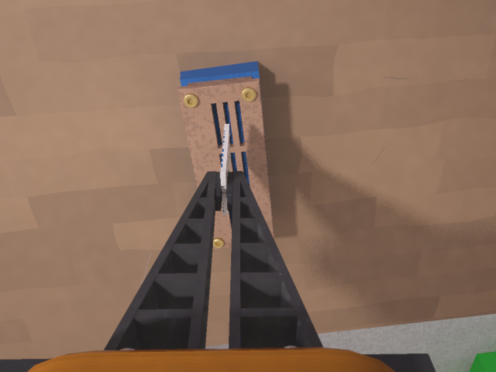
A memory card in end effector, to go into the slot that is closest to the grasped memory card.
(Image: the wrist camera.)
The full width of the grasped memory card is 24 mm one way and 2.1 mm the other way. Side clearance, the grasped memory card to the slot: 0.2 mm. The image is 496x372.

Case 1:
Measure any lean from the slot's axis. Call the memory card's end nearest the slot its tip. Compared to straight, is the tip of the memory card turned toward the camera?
Yes
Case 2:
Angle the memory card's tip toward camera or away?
away
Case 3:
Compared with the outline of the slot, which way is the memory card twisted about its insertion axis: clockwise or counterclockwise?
It's twisted clockwise.
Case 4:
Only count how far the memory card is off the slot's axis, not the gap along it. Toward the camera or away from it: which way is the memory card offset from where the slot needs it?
Away
